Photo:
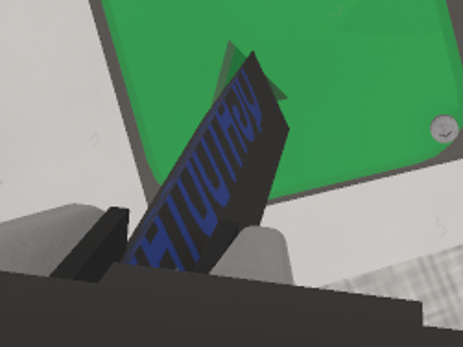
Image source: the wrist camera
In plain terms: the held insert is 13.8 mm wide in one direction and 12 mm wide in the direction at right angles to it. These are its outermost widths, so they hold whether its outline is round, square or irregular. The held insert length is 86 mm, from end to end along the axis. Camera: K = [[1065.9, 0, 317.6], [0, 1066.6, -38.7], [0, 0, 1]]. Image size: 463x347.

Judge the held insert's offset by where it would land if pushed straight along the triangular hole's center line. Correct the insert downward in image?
Yes
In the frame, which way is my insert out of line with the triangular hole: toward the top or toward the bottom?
top
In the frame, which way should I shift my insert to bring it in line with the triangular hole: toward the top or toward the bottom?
bottom
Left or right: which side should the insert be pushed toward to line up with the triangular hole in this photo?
left
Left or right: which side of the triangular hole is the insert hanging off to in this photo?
right
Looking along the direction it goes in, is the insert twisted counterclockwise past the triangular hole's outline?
No.
